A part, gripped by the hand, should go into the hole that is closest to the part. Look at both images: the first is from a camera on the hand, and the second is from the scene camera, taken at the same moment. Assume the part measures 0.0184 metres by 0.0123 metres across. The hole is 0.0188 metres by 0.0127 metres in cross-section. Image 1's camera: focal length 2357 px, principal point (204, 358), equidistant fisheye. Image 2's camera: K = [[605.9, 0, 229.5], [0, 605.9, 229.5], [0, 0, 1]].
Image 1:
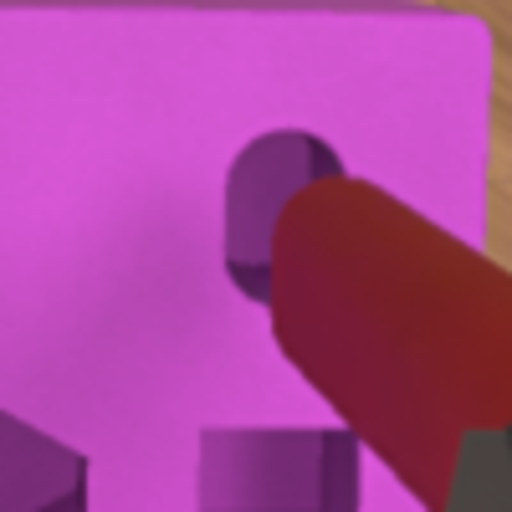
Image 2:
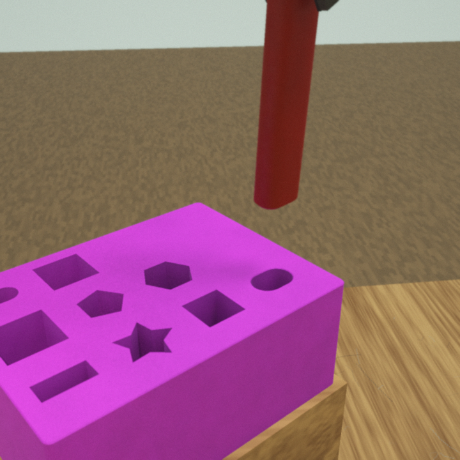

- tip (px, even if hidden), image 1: (335, 275)
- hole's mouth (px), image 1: (286, 220)
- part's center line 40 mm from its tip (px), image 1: (469, 390)
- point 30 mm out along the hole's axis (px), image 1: (326, 265)
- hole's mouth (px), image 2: (271, 278)
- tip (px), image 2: (275, 199)
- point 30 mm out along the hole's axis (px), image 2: (274, 212)
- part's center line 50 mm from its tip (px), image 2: (287, 71)
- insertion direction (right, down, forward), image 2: [0.00, 0.88, 0.48]
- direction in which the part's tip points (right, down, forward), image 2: [-0.03, 0.82, 0.57]
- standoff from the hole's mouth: 35.6 mm
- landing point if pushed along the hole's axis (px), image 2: (272, 278)
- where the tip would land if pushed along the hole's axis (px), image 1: (287, 220)
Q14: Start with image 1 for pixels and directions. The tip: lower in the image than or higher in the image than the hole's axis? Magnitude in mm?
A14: 0.0 mm
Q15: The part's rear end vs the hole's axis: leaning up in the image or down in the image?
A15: down
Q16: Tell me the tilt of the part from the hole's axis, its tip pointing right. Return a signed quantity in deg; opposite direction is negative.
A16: -6
